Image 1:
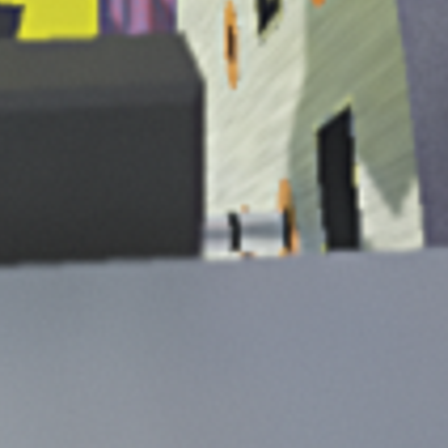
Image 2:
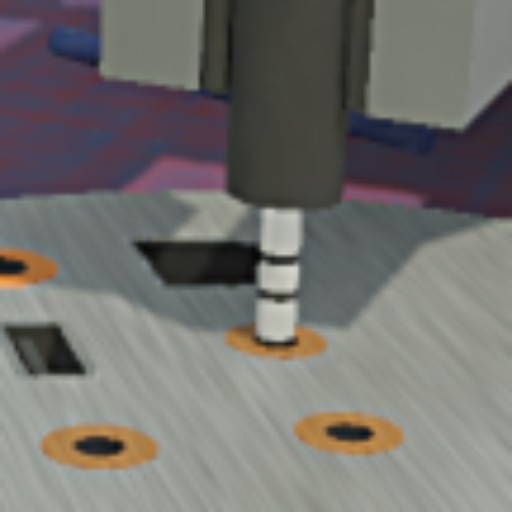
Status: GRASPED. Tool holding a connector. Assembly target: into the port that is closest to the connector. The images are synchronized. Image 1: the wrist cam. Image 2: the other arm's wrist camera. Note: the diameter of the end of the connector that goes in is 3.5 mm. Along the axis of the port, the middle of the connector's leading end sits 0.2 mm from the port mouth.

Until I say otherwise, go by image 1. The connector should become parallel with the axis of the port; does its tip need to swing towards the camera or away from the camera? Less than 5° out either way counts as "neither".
neither
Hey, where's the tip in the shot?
(285, 229)
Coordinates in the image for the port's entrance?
(287, 230)
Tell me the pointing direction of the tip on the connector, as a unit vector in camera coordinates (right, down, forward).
[1.00, -0.05, 0.02]
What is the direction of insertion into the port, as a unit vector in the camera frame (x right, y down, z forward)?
[1.00, -0.05, 0.01]
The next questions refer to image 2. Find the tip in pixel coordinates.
(274, 339)
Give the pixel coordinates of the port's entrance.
(275, 340)
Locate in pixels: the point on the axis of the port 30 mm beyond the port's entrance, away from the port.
(295, 21)
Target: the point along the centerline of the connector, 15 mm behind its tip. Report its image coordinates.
(284, 182)
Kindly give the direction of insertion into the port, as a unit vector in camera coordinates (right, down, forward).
[-0.14, 0.91, 0.38]
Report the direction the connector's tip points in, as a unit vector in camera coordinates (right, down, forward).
[-0.14, 0.92, 0.37]
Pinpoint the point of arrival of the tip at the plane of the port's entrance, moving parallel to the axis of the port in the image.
(274, 340)
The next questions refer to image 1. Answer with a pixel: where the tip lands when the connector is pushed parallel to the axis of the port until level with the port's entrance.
(287, 229)
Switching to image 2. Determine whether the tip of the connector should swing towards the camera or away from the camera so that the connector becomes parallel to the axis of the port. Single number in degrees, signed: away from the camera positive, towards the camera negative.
+0.4
